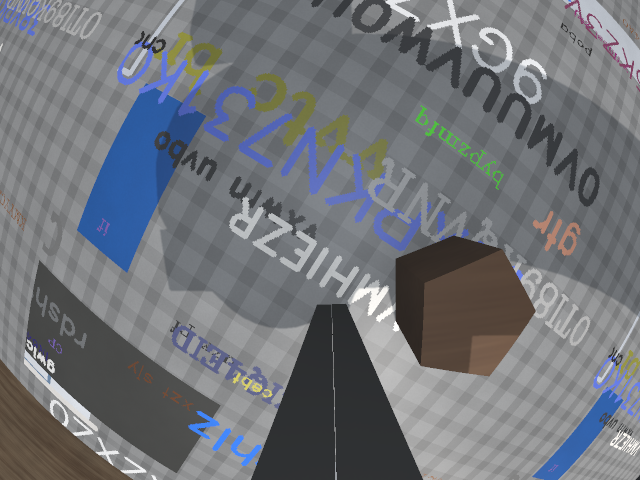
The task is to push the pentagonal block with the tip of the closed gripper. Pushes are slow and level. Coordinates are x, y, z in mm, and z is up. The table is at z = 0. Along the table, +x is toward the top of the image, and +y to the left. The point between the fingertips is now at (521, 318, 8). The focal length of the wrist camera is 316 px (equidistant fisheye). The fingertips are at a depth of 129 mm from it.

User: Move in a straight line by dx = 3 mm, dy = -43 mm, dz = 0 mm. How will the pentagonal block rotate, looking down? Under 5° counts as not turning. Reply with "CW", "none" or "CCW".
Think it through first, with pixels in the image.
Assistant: The push goes from (332, 318) to (432, 310).
In the image, it goes mostly right.
The center of mass is at (455, 301). Projected to the push's height, it's at (443, 291).
The push's line passes below the center of mass.
Pushing right, below the center of mass, turns it counterclockwise.
Answer: CCW
